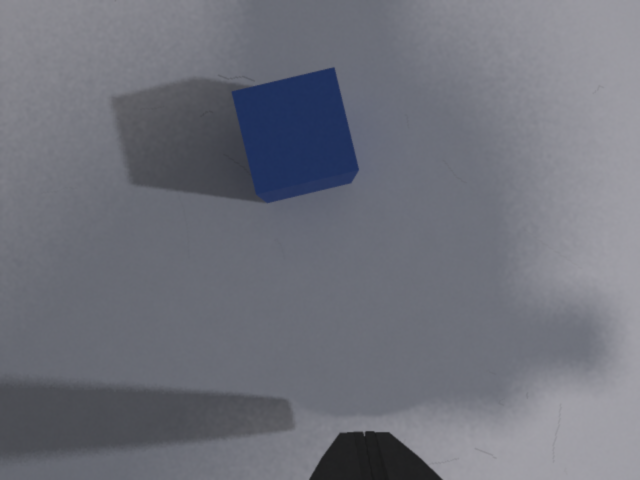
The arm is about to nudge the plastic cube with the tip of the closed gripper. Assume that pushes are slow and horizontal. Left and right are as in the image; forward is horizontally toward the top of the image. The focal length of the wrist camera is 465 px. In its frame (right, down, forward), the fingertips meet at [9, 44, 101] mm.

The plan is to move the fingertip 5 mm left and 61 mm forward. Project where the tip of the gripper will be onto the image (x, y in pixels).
[340, 162]

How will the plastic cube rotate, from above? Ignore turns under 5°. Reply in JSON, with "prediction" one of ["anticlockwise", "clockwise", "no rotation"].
{"prediction": "anticlockwise"}
